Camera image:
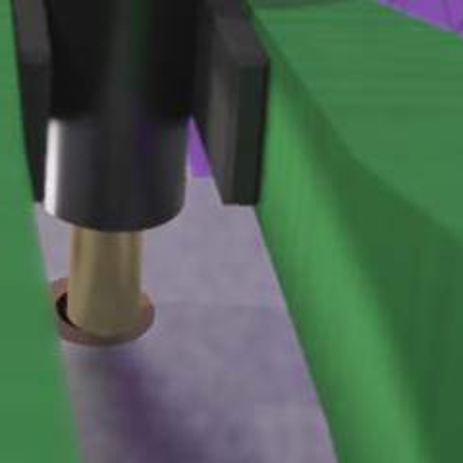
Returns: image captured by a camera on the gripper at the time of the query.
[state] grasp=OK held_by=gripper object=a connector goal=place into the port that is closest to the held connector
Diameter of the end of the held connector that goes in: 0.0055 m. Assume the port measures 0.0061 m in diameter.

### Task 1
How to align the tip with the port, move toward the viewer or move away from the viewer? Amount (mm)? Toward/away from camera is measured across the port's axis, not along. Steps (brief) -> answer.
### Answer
Tip at (102, 322), port at (94, 308)
Gap along the axis ≈ 1.4 mm
Pushed straight in, it lands at (102, 338)
Its miss has a component of 28.5 px toward the viewer
Scale that way ≈ 7.75 px/mm
Offset = 28.5 / 7.75 = 3.7 mm
Final answer: Away, 3.7 mm

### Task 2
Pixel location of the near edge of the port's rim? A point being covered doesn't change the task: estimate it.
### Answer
(93, 332)

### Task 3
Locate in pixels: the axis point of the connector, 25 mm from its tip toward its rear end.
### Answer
(118, 14)

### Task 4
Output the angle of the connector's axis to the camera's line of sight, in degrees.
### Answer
55°

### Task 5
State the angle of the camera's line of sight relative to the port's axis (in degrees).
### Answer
56°

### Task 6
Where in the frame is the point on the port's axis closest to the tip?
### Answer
(94, 293)

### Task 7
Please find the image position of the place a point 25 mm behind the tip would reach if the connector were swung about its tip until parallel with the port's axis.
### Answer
(112, 12)
